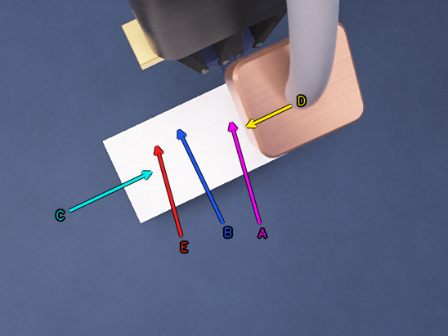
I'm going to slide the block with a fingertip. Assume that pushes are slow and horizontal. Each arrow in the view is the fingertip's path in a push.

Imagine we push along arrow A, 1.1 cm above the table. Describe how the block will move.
It slides, and turns counterclockwise by about 25° (seen from above).
